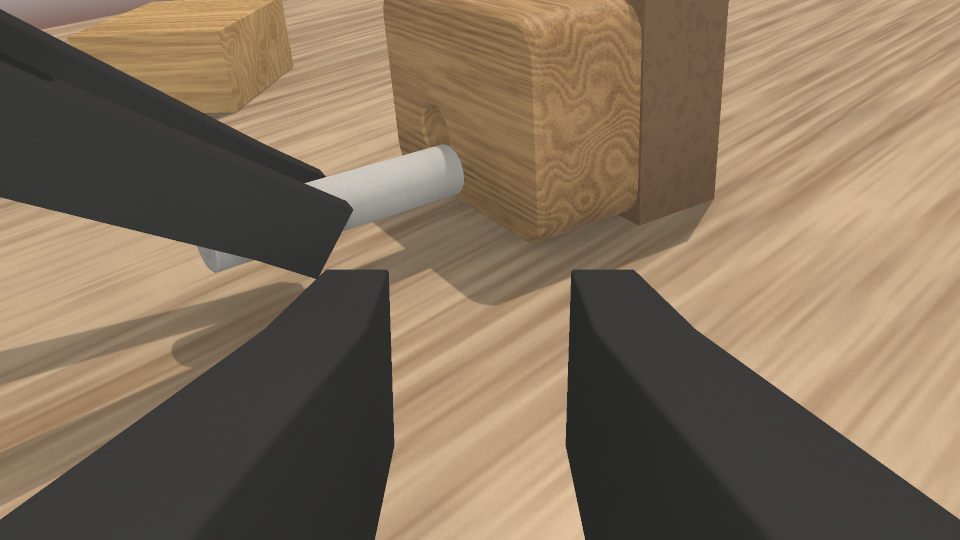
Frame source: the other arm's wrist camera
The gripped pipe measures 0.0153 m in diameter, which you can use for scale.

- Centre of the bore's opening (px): (434, 131)
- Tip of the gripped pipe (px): (448, 169)
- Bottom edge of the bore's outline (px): (441, 157)
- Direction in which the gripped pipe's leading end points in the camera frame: [0.79, -0.31, 0.53]
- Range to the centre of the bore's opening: 27.6 cm
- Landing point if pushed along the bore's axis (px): (484, 159)
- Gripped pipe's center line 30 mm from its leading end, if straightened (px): (355, 196)
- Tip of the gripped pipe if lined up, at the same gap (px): (400, 140)
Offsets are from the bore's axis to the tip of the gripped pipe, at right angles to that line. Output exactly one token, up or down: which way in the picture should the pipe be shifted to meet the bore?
up
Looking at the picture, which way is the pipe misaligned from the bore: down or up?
Down
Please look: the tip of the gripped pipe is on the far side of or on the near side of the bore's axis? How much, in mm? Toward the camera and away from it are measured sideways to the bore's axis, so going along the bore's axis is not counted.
Near side, 29 mm
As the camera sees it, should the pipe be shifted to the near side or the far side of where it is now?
the far side
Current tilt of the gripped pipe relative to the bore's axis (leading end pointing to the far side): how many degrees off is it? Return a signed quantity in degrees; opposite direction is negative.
7
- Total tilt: 7°
